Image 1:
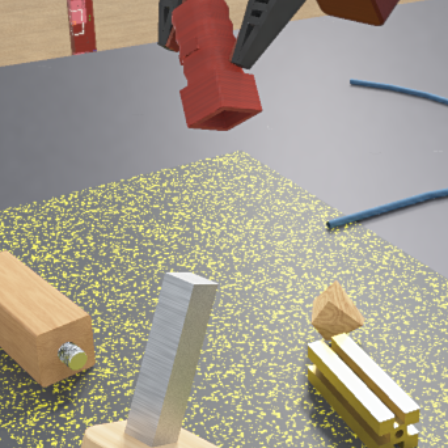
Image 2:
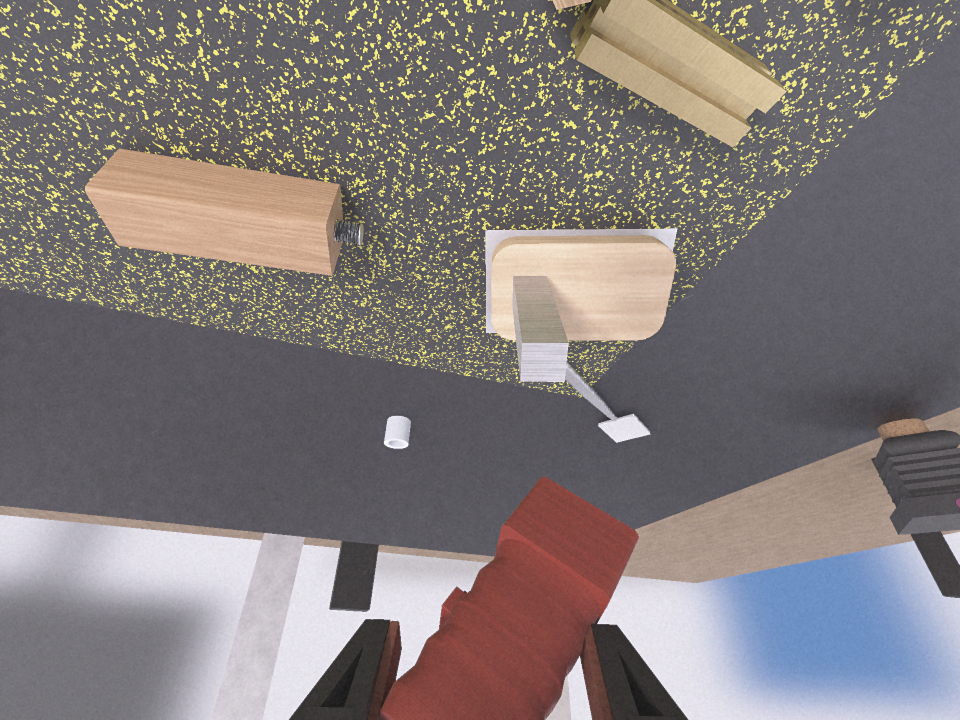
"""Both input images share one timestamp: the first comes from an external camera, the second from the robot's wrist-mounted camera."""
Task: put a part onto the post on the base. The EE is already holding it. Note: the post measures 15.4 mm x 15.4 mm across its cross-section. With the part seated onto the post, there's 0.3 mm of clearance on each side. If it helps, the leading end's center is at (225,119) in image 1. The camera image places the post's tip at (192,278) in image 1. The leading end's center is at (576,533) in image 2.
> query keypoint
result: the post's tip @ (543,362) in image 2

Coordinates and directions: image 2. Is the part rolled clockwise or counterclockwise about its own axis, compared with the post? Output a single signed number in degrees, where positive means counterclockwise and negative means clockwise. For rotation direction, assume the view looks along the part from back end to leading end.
-9
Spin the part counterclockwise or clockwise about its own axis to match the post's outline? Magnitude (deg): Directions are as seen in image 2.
9 degrees counterclockwise
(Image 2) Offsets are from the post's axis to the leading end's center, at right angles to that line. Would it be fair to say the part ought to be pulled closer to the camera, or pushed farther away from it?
pulled
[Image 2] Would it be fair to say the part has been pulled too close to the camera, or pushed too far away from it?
pushed
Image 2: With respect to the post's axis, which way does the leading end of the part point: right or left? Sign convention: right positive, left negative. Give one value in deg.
33
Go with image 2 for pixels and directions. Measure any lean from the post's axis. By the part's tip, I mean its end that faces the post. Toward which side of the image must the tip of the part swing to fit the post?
Left
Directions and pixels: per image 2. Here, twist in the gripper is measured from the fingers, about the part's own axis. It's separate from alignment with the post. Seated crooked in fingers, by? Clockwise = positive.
+9°
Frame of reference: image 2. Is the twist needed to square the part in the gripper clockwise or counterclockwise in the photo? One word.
counterclockwise
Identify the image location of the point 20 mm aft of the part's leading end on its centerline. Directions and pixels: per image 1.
(214,73)
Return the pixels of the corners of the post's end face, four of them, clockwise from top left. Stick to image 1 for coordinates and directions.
(165,272), (190,272), (218,283), (193,284)
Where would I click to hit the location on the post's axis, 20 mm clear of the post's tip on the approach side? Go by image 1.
(204,229)
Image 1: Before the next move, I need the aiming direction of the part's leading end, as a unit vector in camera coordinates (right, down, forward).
[0.24, 0.93, -0.28]
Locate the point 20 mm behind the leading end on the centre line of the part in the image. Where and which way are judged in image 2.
(531,607)
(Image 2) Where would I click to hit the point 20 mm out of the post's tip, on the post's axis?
(550,396)
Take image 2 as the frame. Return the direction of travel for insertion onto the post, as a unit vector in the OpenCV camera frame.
[0.03, -0.50, 0.87]
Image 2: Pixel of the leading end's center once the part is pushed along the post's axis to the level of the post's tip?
(544,376)
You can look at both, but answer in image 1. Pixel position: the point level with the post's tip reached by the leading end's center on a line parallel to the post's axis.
(184,278)
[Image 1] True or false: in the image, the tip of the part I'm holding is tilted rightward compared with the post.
True
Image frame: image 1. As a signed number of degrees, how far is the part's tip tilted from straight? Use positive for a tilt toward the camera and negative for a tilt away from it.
+22°
